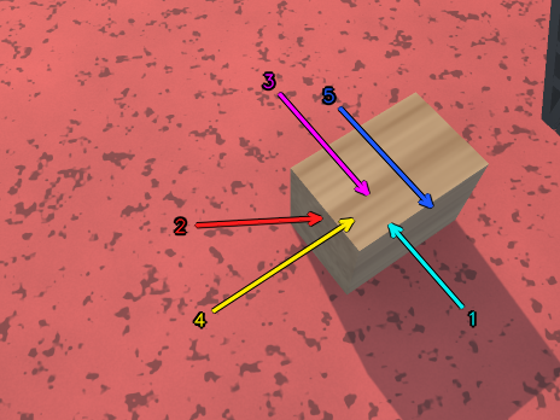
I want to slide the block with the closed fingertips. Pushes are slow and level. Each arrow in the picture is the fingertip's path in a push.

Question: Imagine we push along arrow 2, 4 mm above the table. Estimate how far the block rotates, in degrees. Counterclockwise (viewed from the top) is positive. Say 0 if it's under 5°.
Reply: 0
